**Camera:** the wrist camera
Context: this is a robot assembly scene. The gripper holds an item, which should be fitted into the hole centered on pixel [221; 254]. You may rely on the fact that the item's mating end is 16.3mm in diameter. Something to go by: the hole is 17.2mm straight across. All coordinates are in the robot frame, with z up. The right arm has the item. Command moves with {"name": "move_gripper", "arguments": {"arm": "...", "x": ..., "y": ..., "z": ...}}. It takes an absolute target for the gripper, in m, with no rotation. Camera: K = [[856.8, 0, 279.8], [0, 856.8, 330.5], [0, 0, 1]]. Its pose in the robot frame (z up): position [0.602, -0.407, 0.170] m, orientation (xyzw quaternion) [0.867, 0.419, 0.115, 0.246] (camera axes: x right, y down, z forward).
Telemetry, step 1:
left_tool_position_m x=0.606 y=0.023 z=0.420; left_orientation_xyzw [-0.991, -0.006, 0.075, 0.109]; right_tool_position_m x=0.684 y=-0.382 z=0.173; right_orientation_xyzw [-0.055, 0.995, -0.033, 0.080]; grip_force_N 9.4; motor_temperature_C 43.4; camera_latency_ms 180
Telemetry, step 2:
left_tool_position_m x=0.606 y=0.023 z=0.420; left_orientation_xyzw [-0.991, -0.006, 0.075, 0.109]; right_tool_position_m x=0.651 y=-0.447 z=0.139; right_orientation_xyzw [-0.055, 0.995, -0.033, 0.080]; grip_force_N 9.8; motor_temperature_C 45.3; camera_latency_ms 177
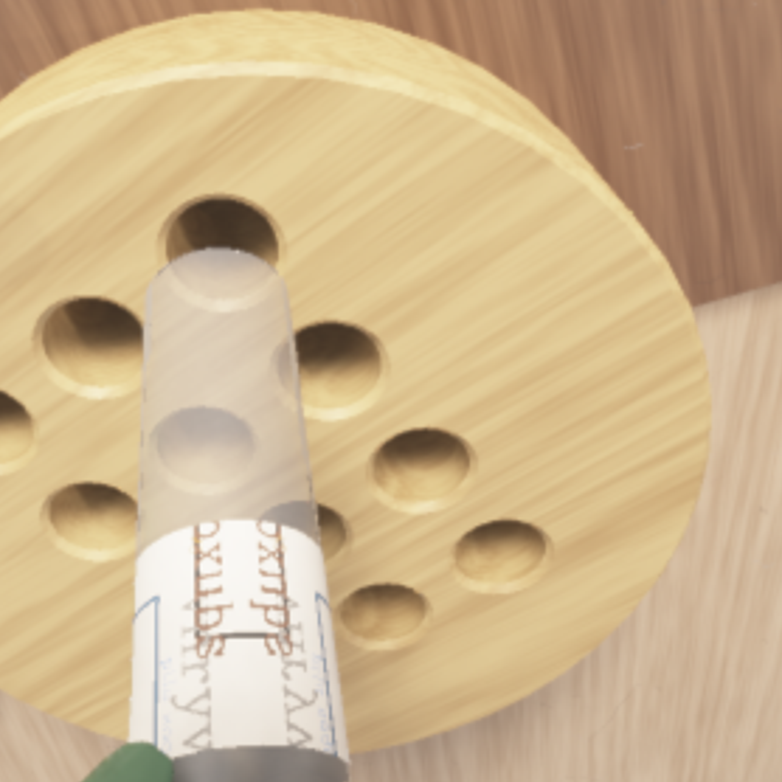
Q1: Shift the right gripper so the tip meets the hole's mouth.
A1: {"name": "move_gripper", "arguments": {"arm": "right", "x": 0.658, "y": -0.455, "z": 0.108}}
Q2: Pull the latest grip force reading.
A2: 9.8 N
